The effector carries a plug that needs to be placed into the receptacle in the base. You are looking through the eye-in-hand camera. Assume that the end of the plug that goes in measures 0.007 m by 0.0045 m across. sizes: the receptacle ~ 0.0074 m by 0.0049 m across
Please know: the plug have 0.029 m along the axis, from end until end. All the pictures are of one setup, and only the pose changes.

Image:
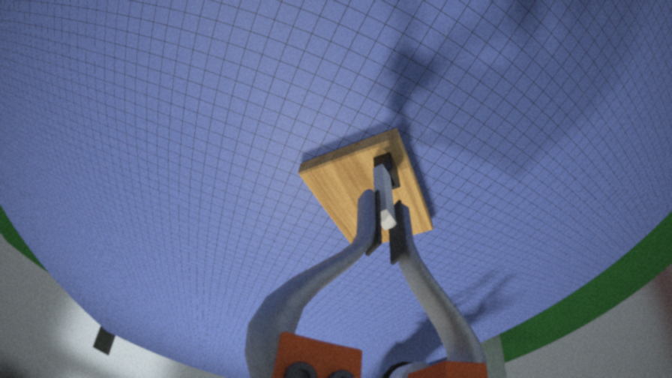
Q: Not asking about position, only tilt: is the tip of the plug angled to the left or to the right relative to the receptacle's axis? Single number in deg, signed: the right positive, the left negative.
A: 0
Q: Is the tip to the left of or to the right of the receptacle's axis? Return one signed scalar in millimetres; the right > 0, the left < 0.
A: -2
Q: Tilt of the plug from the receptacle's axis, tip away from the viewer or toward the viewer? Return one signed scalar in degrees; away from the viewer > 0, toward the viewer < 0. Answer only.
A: 5
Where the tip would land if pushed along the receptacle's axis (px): [381, 170]

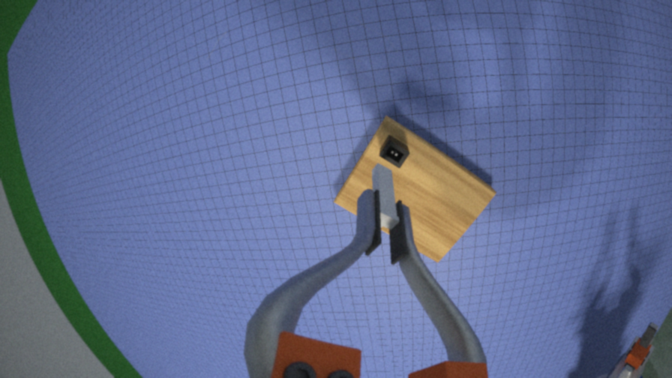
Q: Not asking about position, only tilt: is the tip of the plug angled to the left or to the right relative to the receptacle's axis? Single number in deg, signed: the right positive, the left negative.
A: -5
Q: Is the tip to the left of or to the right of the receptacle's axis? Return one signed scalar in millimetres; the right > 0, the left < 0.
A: -5
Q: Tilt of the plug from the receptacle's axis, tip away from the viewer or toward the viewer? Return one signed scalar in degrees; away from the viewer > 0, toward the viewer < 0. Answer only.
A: -19
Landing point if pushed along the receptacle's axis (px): [382, 164]
